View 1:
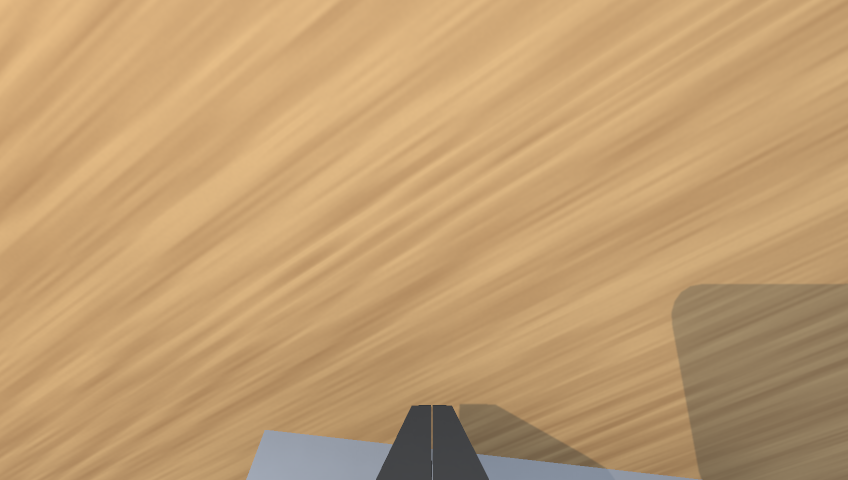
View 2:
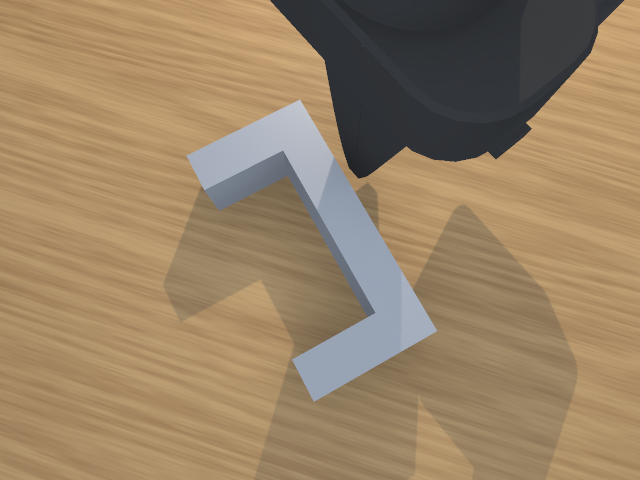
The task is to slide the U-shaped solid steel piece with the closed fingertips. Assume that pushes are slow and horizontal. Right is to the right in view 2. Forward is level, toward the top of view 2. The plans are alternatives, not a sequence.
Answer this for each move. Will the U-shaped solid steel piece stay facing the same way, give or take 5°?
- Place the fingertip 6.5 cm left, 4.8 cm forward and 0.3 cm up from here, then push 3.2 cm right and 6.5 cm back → Yes
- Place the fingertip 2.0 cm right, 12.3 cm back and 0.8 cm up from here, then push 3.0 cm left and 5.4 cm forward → Yes
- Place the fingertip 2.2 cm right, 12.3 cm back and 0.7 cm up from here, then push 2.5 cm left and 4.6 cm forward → Yes
